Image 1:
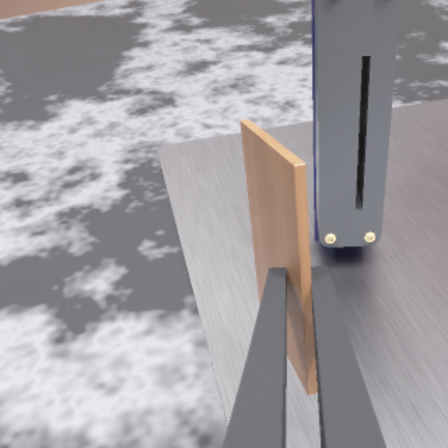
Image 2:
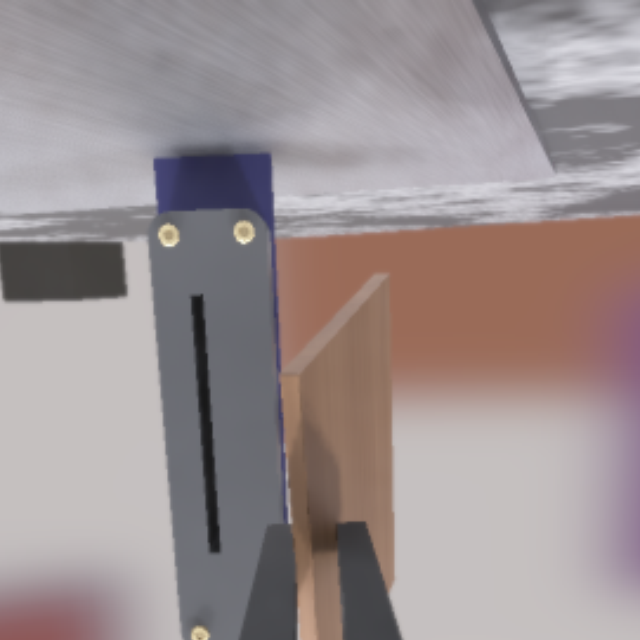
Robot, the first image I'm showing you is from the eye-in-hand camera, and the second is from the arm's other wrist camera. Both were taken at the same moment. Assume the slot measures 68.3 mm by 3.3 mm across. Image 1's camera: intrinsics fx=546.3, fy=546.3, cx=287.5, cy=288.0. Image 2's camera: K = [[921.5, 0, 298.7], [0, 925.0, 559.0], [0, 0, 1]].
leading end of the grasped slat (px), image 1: (254, 217)
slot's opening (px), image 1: (362, 140)
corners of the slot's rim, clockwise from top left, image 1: (362, 56), (370, 55), (362, 210), (355, 210)
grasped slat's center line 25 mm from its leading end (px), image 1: (272, 243)
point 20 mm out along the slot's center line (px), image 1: (367, 162)
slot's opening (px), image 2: (206, 429)
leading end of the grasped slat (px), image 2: (385, 438)
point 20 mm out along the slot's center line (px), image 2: (197, 443)
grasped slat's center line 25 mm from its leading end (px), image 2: (357, 489)
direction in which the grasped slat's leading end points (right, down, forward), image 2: [0.29, -0.48, 0.83]
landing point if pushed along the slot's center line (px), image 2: (370, 405)
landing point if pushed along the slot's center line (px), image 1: (259, 154)

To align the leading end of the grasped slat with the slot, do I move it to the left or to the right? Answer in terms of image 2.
left

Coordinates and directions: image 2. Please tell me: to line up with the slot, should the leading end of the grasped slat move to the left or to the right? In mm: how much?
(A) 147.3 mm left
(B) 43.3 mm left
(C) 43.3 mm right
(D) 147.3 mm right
B

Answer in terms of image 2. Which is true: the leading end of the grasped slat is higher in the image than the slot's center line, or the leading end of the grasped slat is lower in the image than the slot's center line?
higher

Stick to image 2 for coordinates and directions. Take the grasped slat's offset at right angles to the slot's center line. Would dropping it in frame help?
Yes

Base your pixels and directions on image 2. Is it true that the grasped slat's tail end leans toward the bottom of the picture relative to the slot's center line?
yes
